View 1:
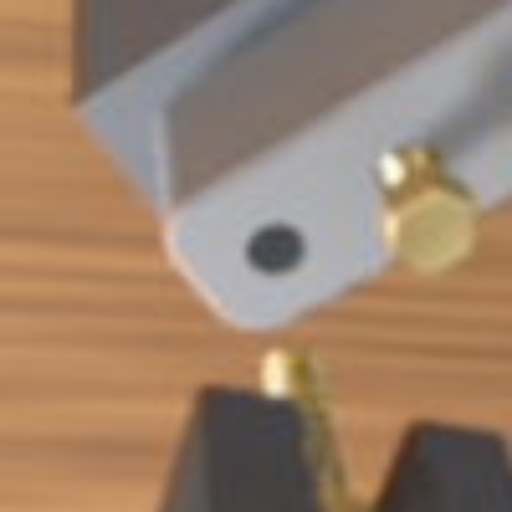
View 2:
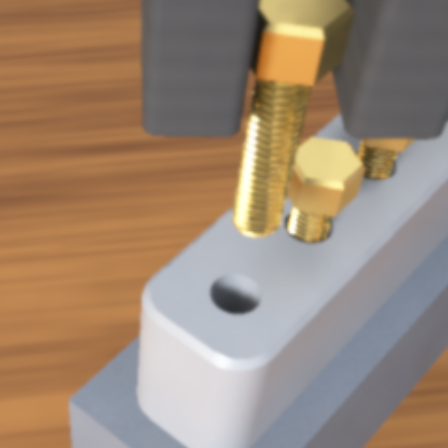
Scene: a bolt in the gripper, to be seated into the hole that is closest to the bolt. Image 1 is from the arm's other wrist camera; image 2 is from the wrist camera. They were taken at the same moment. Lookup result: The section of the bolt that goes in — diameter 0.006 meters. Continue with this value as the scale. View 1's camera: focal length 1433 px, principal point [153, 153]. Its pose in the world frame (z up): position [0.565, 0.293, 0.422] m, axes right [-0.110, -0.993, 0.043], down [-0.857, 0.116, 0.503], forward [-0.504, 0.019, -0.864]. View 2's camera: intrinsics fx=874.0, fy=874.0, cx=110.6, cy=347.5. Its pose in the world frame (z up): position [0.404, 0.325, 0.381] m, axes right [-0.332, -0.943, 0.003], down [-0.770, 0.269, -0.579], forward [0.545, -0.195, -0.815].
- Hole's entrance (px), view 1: [276, 249]
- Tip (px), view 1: [289, 365]
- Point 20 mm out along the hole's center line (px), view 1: [298, 358]
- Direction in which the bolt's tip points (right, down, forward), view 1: [-0.04, -0.50, 0.86]
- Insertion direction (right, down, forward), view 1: [-0.04, -0.50, 0.86]
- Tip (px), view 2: [256, 220]
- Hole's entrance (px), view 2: [235, 294]
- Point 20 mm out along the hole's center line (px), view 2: [255, 189]
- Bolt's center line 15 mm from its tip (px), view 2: [275, 122]
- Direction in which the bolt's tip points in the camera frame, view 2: [0.00, 0.58, 0.82]
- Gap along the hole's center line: 17.6 mm
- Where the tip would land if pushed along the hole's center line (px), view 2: [238, 310]
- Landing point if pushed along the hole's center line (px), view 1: [270, 269]
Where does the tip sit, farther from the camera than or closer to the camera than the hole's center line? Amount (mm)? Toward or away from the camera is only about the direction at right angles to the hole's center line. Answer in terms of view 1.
2.6 mm farther
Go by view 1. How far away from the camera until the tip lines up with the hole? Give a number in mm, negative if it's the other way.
-2.6
